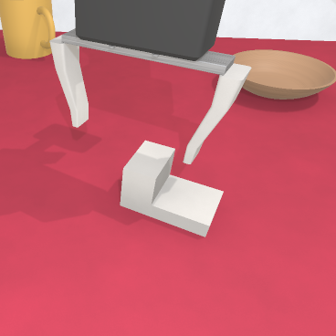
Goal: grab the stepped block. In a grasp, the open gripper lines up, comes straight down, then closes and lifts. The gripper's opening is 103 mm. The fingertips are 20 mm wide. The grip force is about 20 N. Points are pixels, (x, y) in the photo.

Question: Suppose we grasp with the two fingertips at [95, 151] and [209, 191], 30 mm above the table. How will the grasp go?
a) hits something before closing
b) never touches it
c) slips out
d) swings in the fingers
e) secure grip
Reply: e
